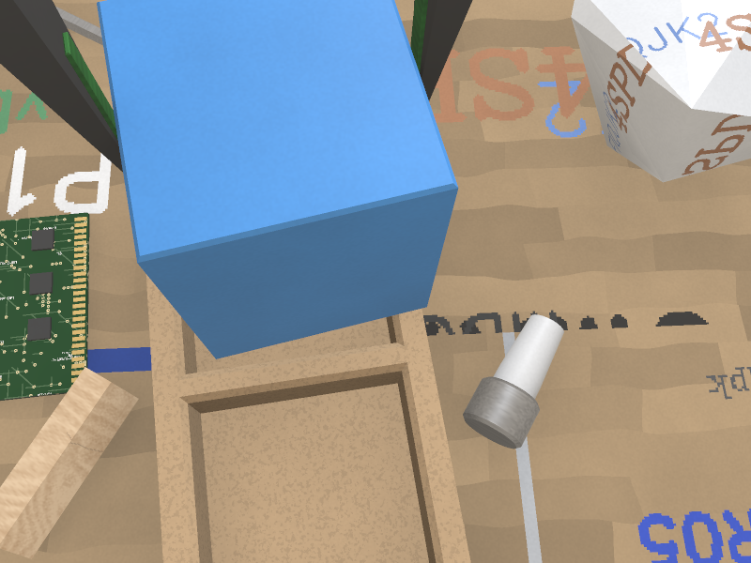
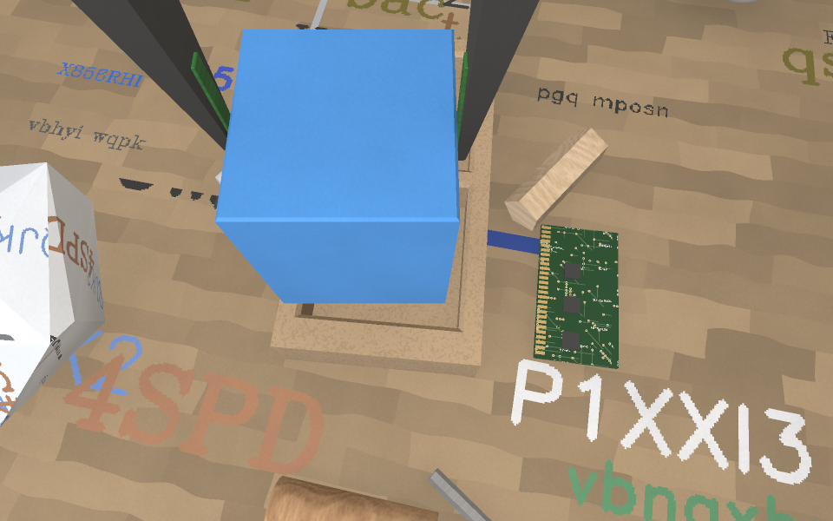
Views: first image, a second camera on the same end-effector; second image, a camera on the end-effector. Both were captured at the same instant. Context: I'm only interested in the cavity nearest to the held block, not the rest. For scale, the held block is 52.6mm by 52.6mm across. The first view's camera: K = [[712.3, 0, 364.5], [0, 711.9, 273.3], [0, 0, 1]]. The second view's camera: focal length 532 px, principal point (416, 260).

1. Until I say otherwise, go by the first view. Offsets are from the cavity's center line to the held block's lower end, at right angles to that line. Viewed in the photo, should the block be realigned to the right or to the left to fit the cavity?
Left

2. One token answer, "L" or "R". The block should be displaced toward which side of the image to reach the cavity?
L

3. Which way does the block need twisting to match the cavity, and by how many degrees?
Clockwise, 5.4°
